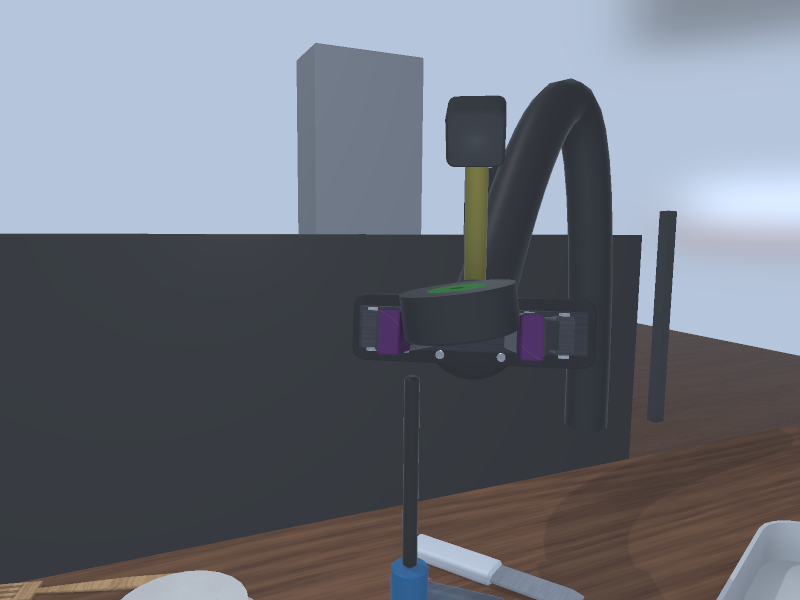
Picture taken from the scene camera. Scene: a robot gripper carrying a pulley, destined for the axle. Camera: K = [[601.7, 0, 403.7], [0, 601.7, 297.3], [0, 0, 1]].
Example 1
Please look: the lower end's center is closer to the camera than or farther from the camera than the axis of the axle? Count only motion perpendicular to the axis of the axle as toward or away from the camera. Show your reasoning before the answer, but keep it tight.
Lower end at (462, 333), axle at (412, 375)
Gap along the axis ≈ 10.4 mm
Pushed straight on, it lands at (461, 361)
Its miss has a component of 15.6 px farther from the camera
Scale that way ≈ 0.68 px/mm
Offset = 15.6 / 0.68 = 22.9 mm
Answer: Farther
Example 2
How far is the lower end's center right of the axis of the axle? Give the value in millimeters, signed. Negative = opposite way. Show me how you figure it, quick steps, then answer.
Lower end at (462, 333), axle at (412, 375)
Gap along the axis ≈ 10.4 mm
Pushed straight on, it lands at (461, 361)
Its miss has a component of 49.4 px right
Scale that way ≈ 2.87 px/mm
Offset = 49.4 / 2.87 = 17.2 mm
Answer: 17.2
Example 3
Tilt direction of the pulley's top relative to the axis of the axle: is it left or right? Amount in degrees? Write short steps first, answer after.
Lower end at (462, 333)
10 mm back along its center line: (459, 306)
If it were straight, that would be at (463, 306)
The difference has a component of 3.8 px left
At about 2.77 px/mm, that's 3.8 / 2.77 = 1.4 mm
Its top leans asin(1.4 / 10) = 8° that way, so its lower end points right
Answer: Left, 8°
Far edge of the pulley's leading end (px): (460, 324)
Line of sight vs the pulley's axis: 80°
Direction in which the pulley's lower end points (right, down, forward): [0.13, 0.99, 0.11]
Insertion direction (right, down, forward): [-0.01, 0.99, 0.12]
